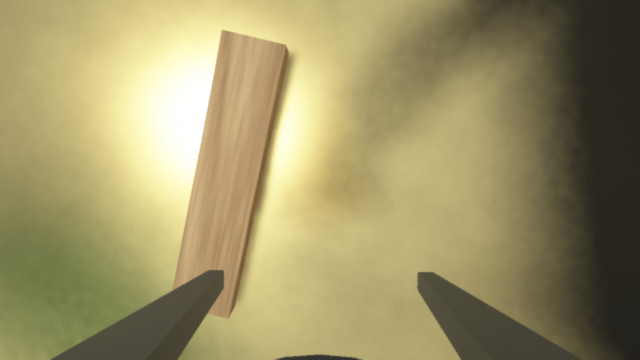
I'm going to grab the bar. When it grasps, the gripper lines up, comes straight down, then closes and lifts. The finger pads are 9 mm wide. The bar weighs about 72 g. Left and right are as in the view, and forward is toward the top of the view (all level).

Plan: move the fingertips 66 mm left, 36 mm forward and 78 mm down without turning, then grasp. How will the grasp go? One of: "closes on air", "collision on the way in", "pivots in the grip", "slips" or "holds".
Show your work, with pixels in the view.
Open fingertips: (159, 180) and (286, 181)
Their height above the table: 6 mm
Way in: clear.
The fingers overlap it by 11 mm from their tips.
Width at the pads: 42 mm
Once gripped, the pads press on it about 10° from head-on.
Weight: about 72 g
Center of mass: (228, 179), 1 mm horizontally from the middle of where it's gripped
The pads can hold that.
Answer: holds

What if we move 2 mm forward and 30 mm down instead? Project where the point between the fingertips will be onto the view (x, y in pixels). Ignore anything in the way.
(320, 253)

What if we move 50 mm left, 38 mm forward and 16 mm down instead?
(218, 189)

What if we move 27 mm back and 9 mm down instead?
(320, 326)

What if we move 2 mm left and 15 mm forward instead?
(316, 245)
